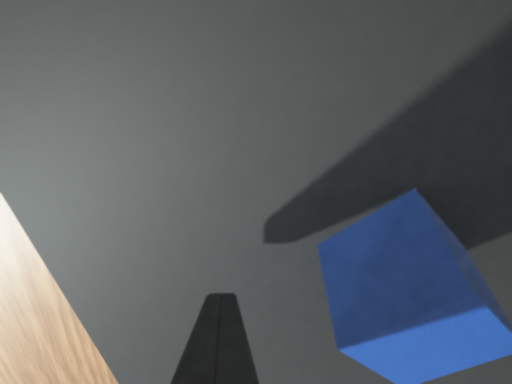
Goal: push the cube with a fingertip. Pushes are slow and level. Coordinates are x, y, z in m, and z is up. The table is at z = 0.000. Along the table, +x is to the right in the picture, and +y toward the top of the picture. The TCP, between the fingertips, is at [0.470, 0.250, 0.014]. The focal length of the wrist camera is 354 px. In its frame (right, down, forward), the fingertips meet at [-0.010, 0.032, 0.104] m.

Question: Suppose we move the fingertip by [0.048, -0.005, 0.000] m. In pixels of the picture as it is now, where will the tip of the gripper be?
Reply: [381, 308]

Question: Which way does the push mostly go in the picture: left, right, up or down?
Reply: right

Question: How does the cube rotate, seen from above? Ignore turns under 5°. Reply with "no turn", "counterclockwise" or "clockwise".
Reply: counterclockwise

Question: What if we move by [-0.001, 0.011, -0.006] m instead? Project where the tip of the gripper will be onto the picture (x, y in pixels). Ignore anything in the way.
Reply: [217, 261]

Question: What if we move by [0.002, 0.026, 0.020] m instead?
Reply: [218, 315]

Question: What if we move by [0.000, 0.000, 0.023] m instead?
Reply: [217, 383]

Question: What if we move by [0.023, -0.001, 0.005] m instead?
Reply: [302, 317]
